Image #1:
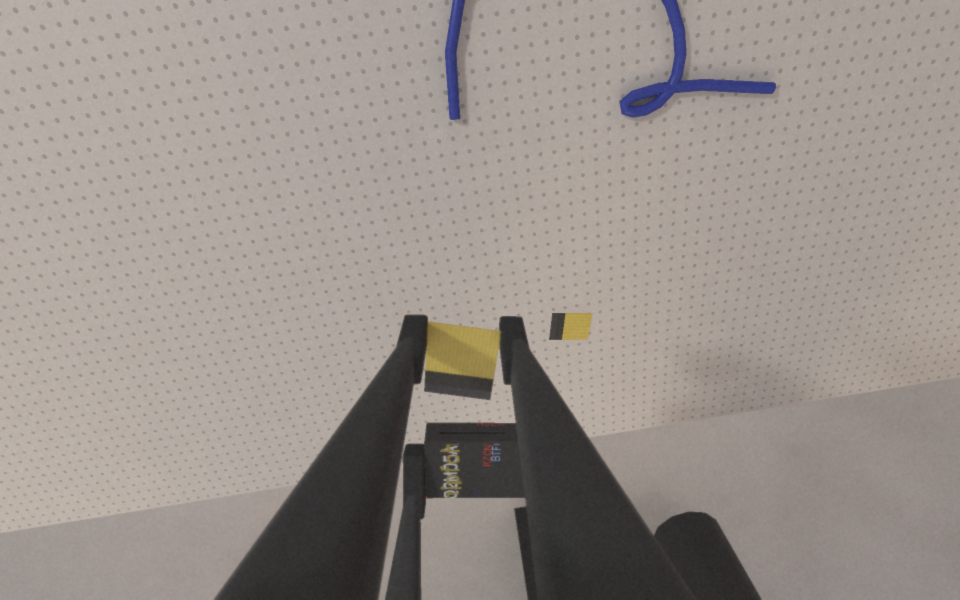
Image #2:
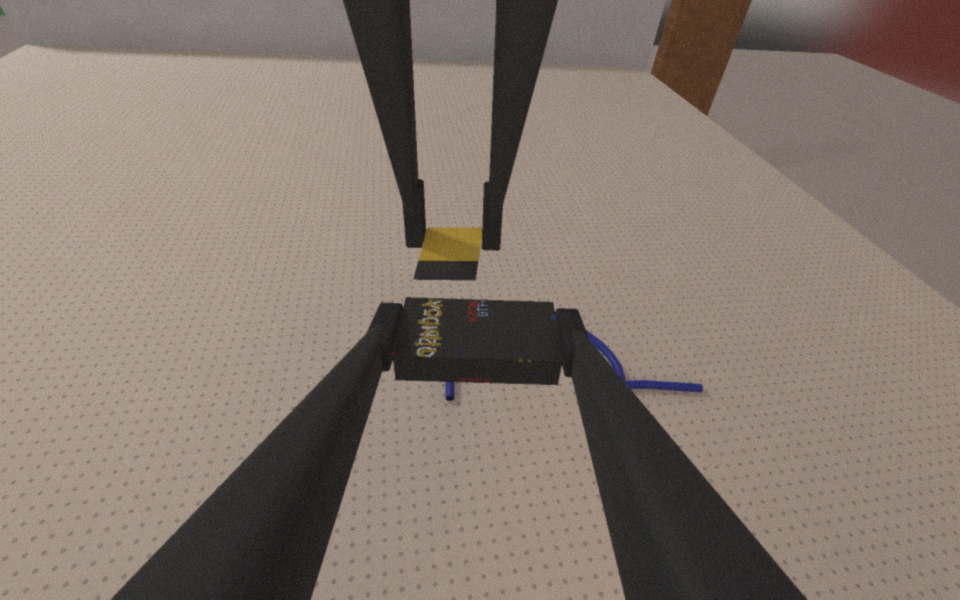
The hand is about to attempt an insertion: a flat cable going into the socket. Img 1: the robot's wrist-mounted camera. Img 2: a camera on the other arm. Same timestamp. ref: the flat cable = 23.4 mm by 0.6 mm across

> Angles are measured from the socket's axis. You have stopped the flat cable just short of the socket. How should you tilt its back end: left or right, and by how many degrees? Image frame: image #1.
Left, 4°
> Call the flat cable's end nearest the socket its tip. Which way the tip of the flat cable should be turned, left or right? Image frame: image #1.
It should be turned to the right.
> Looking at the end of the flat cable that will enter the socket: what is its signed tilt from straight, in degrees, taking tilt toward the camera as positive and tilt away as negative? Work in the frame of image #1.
-9°
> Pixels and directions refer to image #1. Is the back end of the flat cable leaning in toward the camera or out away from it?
toward
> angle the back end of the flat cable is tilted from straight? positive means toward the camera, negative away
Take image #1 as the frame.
+9°
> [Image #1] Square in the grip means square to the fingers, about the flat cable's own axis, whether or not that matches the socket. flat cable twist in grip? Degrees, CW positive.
+6°
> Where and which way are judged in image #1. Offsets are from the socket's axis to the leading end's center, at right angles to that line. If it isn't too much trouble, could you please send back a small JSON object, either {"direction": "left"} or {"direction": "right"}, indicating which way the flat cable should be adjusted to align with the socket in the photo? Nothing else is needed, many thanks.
{"direction": "right"}
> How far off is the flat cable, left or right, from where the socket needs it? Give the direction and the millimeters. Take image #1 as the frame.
5.9 mm left
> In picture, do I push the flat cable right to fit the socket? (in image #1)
Yes
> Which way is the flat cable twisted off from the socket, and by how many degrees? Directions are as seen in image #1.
Clockwise, 5°
